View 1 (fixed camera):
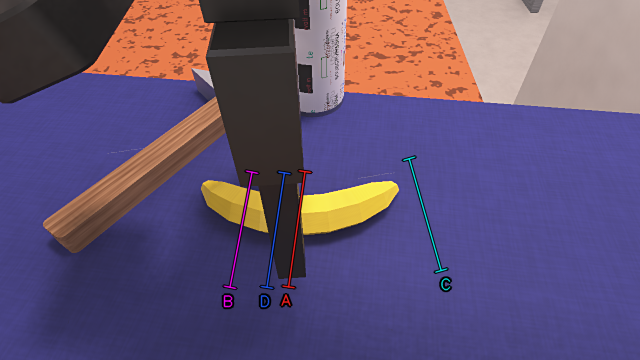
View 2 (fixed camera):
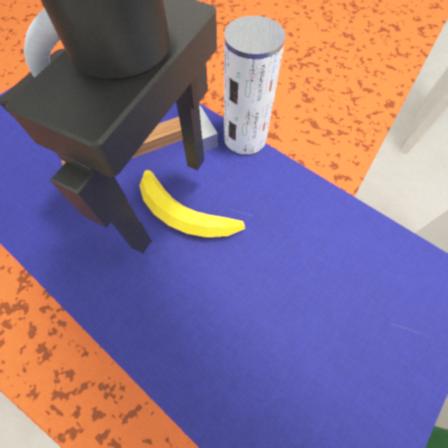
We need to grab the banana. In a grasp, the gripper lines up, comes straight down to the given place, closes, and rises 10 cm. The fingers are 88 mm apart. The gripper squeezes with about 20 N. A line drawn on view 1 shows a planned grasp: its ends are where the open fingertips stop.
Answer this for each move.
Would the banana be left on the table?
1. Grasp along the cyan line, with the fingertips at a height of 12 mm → Yes
